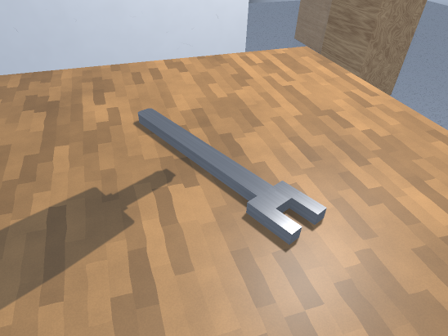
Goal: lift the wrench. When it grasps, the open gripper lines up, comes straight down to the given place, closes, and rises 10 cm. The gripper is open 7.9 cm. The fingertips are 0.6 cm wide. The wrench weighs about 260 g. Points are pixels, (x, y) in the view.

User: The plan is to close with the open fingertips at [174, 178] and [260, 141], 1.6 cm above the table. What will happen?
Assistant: The fingers miss it, and close on air.
